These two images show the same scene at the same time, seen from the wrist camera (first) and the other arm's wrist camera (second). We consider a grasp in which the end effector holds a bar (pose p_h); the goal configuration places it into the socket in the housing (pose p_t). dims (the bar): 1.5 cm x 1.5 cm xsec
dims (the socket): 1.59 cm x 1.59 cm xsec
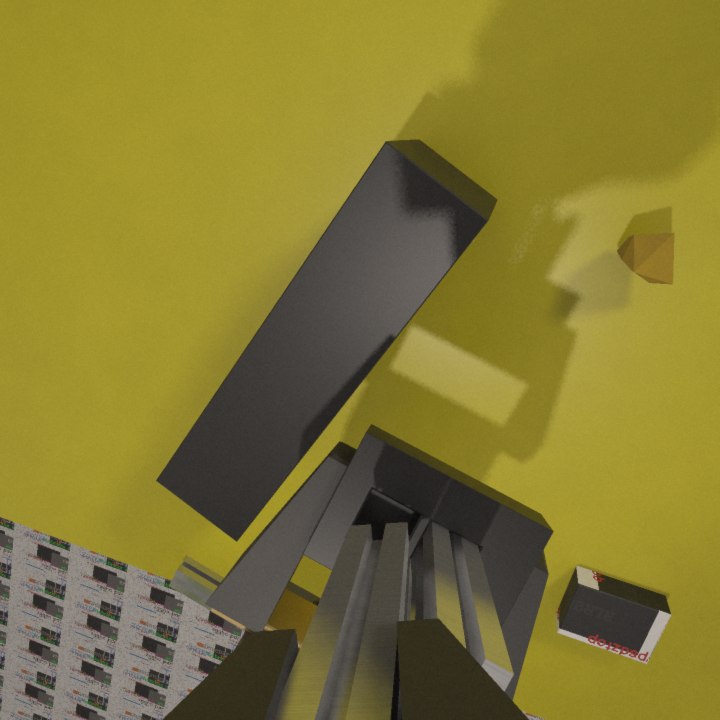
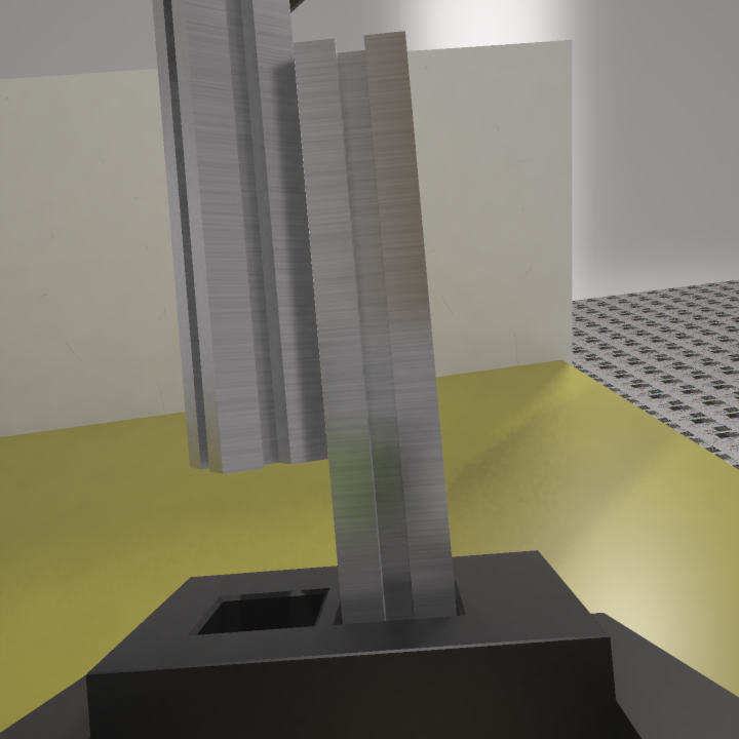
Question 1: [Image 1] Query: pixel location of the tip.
[380, 552]

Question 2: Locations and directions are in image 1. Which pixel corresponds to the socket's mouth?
[383, 526]

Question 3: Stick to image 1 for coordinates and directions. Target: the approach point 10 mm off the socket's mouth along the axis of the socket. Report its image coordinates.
[381, 535]

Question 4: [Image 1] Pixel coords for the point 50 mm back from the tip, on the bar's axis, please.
[365, 630]

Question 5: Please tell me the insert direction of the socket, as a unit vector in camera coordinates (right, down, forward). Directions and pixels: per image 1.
[0.09, -0.02, 1.00]

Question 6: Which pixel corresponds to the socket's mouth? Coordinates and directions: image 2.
[264, 609]

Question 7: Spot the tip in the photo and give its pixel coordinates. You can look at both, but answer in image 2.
[257, 463]

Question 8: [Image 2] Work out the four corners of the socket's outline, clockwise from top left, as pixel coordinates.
[222, 597], [325, 589], [312, 624], [192, 633]

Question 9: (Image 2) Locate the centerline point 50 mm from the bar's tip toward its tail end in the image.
[228, 113]

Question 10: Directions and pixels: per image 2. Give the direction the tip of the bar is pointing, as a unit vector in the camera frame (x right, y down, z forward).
[0.09, 1.00, -0.02]

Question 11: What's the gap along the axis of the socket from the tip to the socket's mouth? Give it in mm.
20.9 mm

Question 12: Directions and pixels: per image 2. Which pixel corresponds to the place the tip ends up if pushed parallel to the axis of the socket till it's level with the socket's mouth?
[269, 611]

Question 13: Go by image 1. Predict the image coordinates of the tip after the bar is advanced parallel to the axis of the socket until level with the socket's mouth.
[385, 531]

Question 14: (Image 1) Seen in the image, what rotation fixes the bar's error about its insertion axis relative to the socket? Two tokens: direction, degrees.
clockwise 32

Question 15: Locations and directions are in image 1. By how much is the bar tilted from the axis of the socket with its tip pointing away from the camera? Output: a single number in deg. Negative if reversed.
0

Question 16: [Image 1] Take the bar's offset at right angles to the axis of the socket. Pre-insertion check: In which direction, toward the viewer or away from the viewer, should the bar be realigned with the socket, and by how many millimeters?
Toward the viewer, 1.3 mm

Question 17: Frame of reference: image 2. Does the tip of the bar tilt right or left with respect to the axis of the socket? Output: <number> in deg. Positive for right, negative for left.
0

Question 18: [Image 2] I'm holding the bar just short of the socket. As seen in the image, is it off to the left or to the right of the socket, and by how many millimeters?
To the right, 0.7 mm

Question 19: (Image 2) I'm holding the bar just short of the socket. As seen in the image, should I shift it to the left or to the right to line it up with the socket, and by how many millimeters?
To the left, 0.7 mm

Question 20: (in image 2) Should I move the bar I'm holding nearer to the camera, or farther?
I should move it farther.

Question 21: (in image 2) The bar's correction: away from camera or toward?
Away from the camera.
